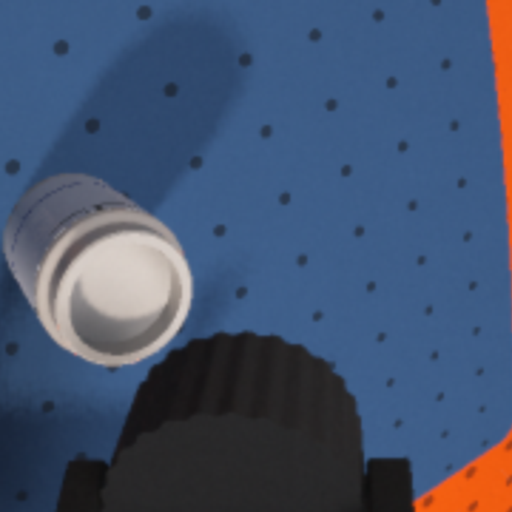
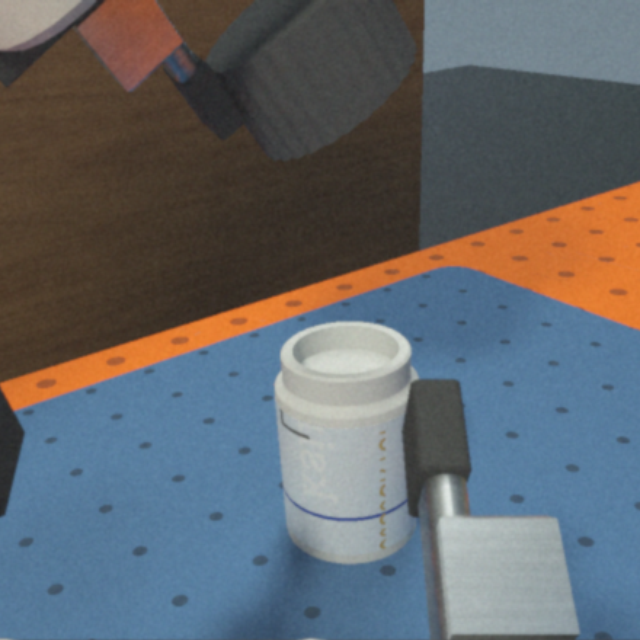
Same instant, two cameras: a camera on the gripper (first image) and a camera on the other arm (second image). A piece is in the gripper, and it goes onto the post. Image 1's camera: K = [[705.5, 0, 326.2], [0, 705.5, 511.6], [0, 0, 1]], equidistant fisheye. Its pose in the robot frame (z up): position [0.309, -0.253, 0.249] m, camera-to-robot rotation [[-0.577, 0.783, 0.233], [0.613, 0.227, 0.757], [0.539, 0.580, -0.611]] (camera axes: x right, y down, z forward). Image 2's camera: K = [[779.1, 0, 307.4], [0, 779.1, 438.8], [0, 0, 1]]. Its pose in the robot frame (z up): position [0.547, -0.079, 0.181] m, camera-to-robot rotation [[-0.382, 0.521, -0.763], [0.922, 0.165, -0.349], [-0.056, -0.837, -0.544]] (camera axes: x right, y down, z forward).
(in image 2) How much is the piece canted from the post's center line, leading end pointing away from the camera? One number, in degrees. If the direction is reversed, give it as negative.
13

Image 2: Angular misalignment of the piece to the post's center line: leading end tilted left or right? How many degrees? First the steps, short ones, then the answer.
Leading end at [337, 98]
20 mm back along its center line: [294, 30]
If it were straight, that would be at [334, 12]
The difference has a component of 40.1 px left
At about 4.0 px/mm, that's 40.1 / 4.0 = 10.0 mm
Its rear end leans asin(10.0 / 20) = 30° that way, so its leading end points right
=> 30° right
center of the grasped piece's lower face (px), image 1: [245, 433]
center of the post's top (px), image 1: [126, 300]
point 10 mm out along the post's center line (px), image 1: [138, 313]
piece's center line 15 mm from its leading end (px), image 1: [238, 481]
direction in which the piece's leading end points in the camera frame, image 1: [0.00, -0.68, 0.73]
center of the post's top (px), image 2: [345, 348]
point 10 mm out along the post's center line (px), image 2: [344, 319]
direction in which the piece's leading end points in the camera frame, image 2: [0.55, 0.58, 0.60]
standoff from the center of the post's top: 73.8 mm
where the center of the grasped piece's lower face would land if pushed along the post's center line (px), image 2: [345, 349]
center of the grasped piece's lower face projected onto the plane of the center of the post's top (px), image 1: [126, 302]
